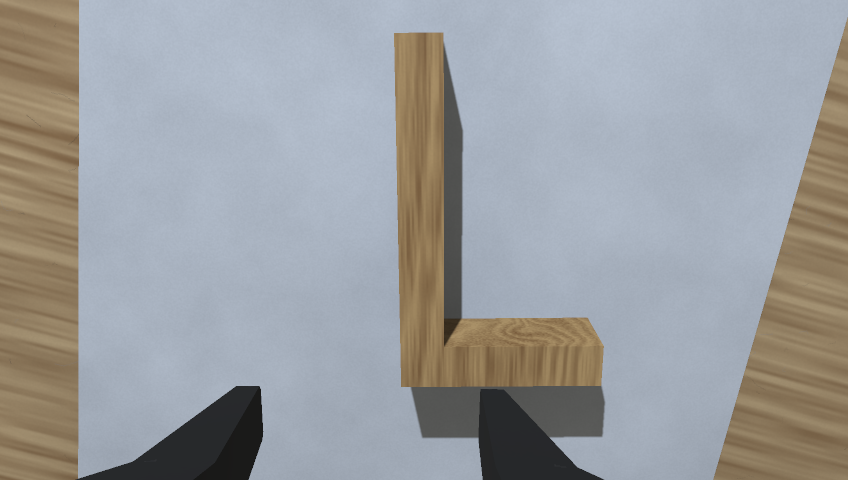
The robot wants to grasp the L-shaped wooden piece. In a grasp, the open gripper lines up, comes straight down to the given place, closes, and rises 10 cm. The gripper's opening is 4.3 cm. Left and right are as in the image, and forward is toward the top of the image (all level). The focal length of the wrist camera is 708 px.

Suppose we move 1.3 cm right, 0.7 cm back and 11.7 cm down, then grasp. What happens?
It's held firmly, and lifts cleanly.

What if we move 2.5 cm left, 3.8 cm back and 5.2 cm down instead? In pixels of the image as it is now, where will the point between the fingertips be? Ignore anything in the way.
[297, 437]

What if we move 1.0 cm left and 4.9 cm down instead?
[346, 316]

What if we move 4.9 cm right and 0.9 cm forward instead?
[623, 371]

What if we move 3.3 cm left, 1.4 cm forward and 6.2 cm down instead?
[268, 252]

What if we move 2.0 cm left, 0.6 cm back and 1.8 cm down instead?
[287, 395]
